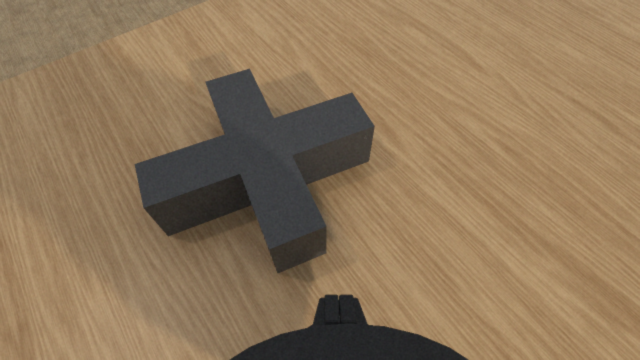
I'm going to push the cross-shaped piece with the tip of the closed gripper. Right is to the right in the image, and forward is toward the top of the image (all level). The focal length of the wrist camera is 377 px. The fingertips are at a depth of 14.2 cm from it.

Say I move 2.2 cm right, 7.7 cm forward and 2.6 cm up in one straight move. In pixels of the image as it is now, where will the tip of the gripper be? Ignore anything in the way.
[387, 117]

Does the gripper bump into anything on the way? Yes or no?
No
